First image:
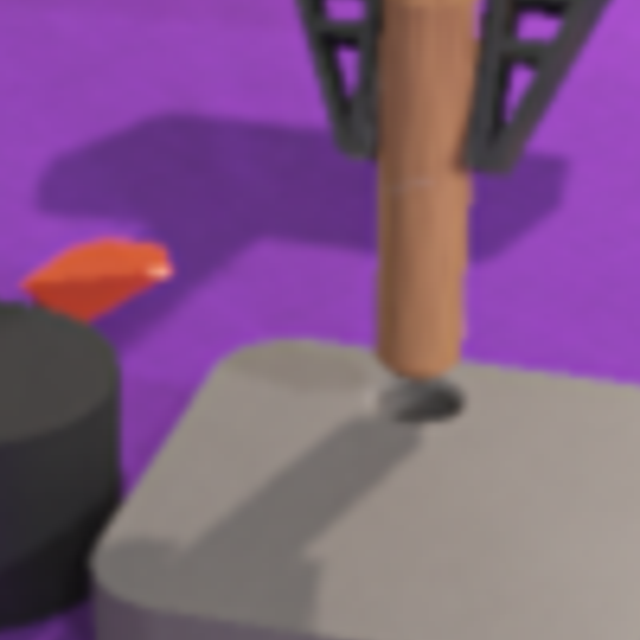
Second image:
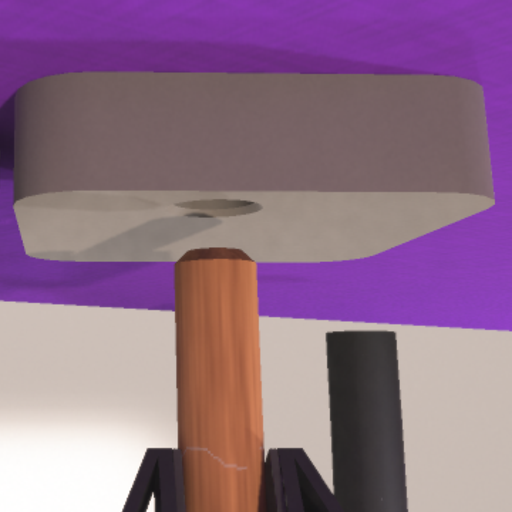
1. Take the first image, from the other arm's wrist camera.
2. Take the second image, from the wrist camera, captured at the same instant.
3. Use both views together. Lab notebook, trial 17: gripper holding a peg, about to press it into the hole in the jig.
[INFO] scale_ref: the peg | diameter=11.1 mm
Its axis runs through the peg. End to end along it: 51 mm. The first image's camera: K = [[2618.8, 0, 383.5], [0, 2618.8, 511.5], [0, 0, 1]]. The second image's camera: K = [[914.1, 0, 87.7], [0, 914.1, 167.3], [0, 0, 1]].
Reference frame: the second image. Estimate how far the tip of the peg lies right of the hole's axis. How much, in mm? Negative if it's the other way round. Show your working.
Tip at (214, 251), hole at (213, 208)
Gap along the axis ≈ 5.6 mm
Pushed straight in, it lands at (213, 211)
Its miss has a component of 0.6 px left
Scale that way ≈ 7.37 px/mm
Offset = 0.6 / 7.37 = 0.1 mm
Answer: -0.1

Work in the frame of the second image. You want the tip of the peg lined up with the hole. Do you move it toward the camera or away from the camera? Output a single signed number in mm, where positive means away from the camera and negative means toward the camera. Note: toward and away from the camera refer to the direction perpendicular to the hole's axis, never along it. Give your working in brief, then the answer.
The second image: tip at (214, 251), hole at (213, 208)
The first image: tip at (417, 365), hole at (417, 399)
Let g be the gap along the axis, d the offset away from the second image's camera, and s the offset to the right in the second image
s ≈ -0.1 mm
In the second image it looks 5.8 mm out along the axis: 0.98 g + 0.18 d = 5.8
In the first image it looks 4.2 mm out along the axis: 0.88 g - 0.48 d - 0.02 s = 4.2
Solving: g = 5.6 mm, d = 1.6 mm
Answer: -1.6
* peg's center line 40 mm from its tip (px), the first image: (428, 66)
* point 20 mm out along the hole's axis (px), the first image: (422, 257)
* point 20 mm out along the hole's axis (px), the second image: (218, 358)
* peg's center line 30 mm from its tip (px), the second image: (221, 483)
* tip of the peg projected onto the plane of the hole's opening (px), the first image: (415, 405)
